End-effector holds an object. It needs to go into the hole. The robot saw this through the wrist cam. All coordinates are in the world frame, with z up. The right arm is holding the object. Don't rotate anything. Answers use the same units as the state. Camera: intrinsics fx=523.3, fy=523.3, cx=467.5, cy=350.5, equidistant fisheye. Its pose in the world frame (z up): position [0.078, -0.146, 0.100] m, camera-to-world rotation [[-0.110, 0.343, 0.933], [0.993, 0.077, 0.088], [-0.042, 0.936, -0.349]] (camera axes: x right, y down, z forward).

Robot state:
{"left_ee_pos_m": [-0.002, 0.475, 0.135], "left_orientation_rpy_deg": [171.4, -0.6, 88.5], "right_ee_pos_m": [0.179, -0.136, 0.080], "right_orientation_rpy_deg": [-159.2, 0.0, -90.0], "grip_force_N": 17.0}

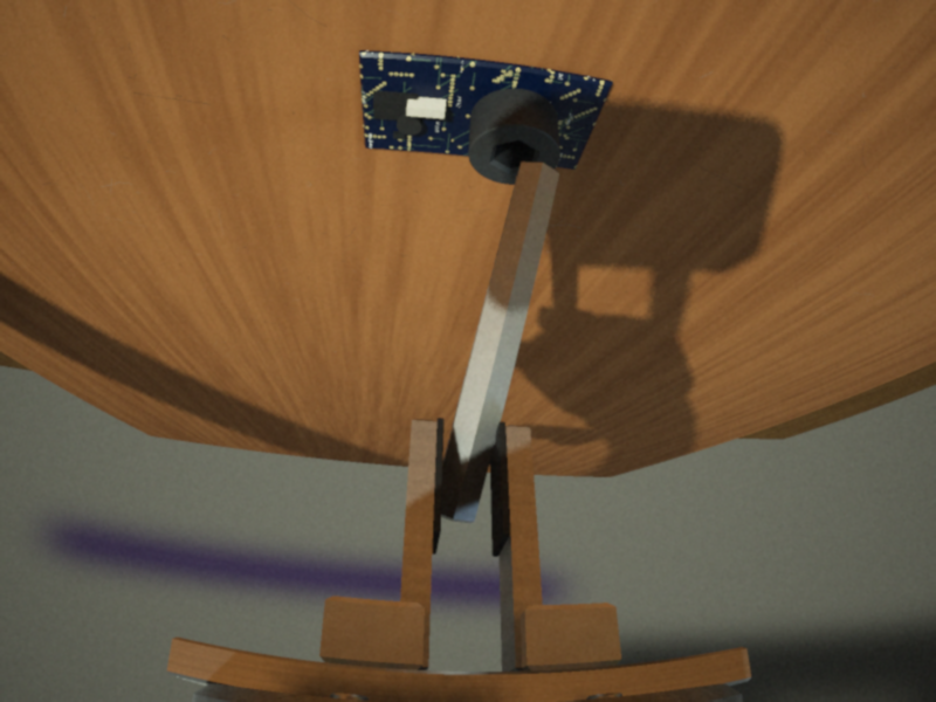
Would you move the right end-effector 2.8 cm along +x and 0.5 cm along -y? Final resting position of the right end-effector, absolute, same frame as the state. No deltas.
[0.207, -0.141, 0.080]
